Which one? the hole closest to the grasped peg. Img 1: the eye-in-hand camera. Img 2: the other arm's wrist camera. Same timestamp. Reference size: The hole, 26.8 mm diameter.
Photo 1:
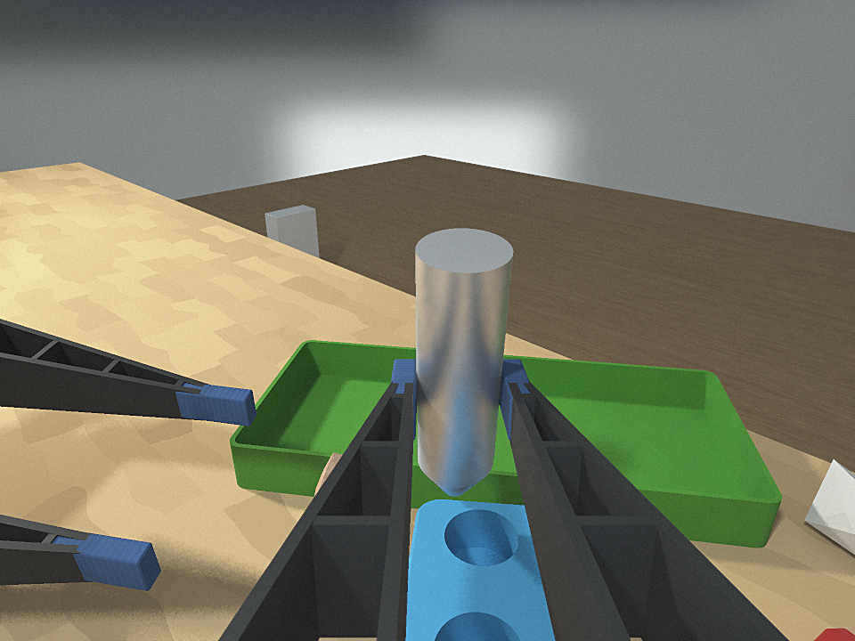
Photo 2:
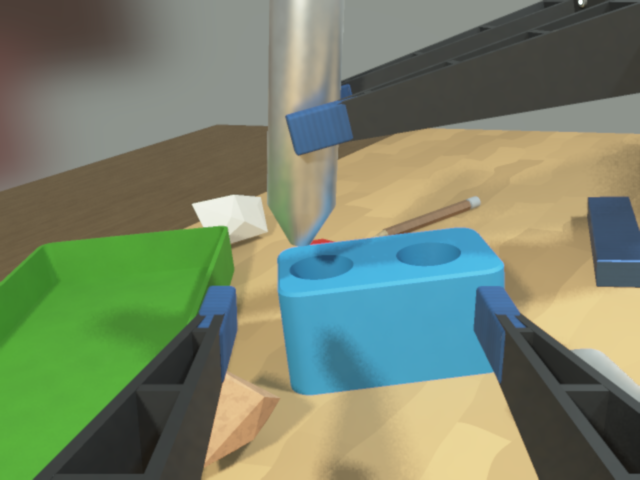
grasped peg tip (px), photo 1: (454, 487)
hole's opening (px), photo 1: (481, 536)
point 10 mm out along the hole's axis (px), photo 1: (482, 515)
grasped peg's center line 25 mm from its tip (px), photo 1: (456, 437)
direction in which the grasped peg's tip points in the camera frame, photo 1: [0.00, 0.83, 0.56]
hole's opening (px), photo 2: (321, 266)
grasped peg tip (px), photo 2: (300, 242)
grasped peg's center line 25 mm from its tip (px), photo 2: (302, 180)
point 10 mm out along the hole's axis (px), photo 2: (318, 244)
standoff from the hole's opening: 15.3 mm
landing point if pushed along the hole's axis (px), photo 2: (304, 278)
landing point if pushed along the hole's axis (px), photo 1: (453, 519)
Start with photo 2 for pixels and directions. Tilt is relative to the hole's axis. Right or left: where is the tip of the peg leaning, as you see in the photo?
left
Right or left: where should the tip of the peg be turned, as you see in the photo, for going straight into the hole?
right
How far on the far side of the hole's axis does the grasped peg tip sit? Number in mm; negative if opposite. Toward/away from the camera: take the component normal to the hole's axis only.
-10.6
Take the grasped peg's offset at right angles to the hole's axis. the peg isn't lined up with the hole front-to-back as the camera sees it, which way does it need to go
back, away from the camera
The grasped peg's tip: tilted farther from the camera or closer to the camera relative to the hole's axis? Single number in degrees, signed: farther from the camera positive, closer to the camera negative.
-1.0
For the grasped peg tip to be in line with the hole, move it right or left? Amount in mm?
7.3 mm right
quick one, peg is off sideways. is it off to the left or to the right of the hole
to the left
